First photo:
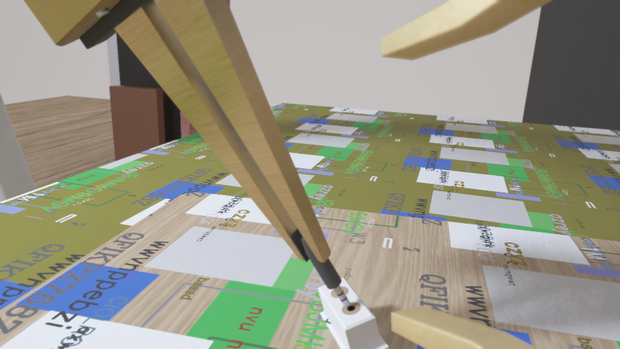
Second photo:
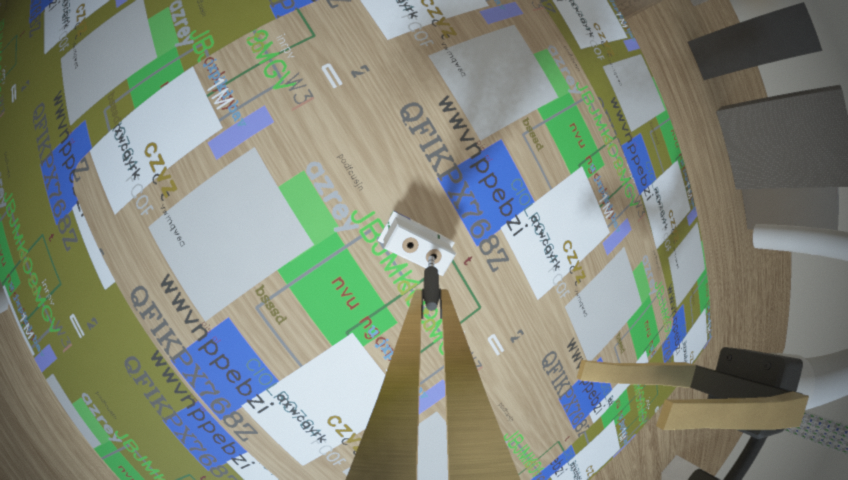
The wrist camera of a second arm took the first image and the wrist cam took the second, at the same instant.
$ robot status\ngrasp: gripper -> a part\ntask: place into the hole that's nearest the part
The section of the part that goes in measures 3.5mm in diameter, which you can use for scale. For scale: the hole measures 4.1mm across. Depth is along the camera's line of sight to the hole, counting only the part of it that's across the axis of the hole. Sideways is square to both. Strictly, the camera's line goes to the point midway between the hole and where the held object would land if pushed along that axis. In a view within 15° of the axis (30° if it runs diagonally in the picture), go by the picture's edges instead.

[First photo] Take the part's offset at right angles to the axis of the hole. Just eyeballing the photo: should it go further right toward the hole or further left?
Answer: It should go further right.
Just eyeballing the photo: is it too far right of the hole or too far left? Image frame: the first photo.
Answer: It's too far left.
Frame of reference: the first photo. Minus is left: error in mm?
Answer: -1 mm
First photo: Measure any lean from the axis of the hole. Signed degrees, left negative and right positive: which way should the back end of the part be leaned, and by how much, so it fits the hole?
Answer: +14°
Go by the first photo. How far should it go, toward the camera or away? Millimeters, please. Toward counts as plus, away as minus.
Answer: +1 mm
